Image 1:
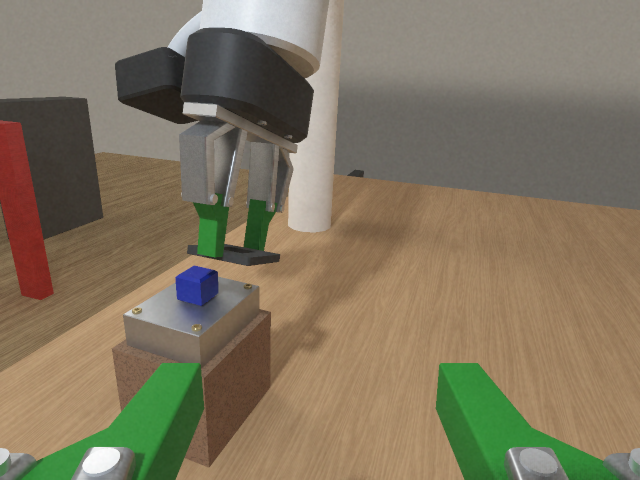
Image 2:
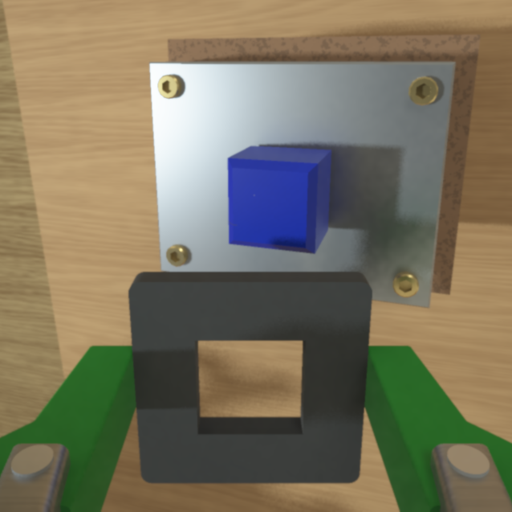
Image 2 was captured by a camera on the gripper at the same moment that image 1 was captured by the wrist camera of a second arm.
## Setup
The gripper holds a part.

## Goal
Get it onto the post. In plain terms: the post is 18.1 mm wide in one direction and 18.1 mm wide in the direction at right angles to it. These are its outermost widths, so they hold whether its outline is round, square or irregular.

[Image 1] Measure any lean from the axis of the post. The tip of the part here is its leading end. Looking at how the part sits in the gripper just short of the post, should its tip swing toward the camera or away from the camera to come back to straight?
Its tip should swing 15° away from the camera.
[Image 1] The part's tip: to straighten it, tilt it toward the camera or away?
Away, by 15°.
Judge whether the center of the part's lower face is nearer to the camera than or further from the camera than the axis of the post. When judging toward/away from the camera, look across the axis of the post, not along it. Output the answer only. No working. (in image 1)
Nearer
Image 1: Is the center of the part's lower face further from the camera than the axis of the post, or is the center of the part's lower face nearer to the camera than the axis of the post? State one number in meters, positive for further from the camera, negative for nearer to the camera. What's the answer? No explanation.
-0.0148
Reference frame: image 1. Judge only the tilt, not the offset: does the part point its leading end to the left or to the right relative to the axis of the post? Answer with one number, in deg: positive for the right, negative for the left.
-10
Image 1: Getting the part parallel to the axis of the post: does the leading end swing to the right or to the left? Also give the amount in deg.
10° right
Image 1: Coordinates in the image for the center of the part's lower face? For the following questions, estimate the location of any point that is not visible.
(235, 257)
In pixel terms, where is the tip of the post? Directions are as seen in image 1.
(196, 272)
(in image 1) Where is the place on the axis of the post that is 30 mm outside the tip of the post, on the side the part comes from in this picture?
(193, 226)
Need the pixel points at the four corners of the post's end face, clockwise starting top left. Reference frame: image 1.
(178, 274), (194, 265), (214, 269), (199, 279)
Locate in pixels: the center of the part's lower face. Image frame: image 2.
(250, 373)
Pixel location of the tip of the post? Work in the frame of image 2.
(268, 208)
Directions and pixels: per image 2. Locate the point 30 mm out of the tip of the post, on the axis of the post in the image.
(209, 266)
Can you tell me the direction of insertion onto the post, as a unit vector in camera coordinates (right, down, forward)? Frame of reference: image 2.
[0.31, -0.26, 0.91]
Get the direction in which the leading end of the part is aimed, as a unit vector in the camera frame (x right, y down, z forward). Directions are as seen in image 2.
[0.00, -0.26, 0.96]
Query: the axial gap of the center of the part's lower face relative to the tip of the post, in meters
0.0146
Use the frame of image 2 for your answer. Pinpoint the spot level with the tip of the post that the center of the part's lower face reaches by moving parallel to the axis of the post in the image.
(272, 333)
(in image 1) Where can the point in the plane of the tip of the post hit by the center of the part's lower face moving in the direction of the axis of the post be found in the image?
(235, 280)
